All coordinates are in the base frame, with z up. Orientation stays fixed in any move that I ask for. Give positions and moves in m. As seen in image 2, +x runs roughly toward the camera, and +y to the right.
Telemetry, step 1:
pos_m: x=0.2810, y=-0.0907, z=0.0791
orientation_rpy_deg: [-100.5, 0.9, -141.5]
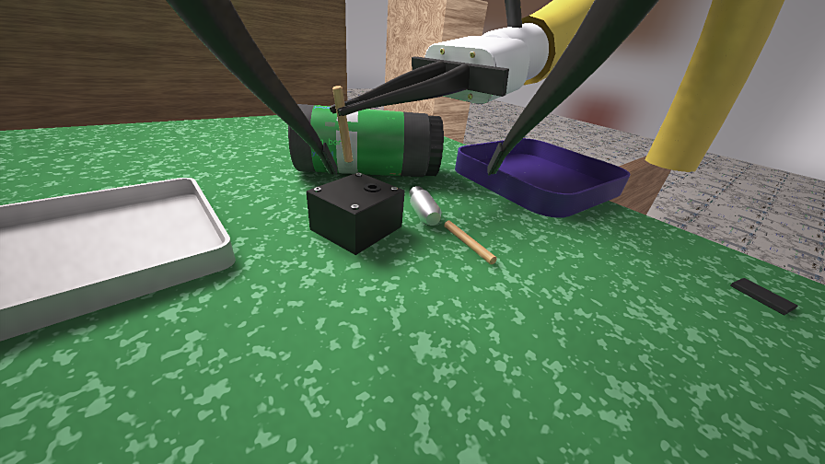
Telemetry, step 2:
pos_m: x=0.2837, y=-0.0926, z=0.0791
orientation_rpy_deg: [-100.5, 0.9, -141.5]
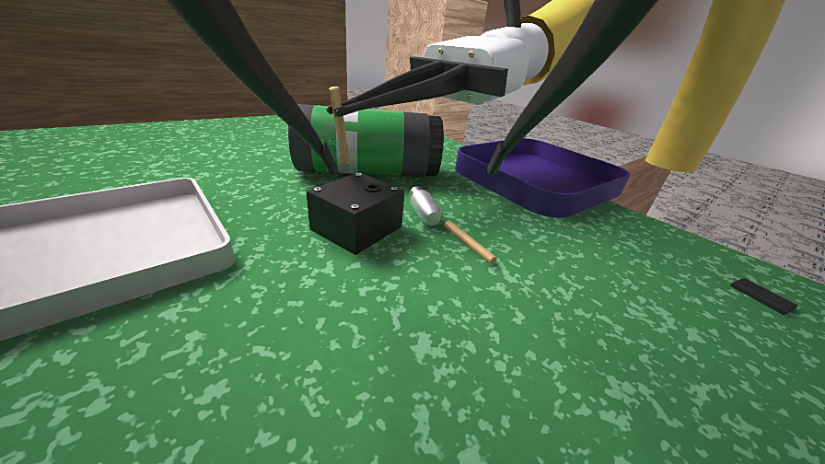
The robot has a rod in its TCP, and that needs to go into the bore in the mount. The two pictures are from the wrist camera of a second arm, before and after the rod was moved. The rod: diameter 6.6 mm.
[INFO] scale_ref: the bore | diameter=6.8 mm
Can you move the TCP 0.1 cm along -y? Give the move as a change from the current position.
x=0.0000, y=-0.0010, z=0.0000
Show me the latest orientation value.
[-100.5, 0.9, -141.5]
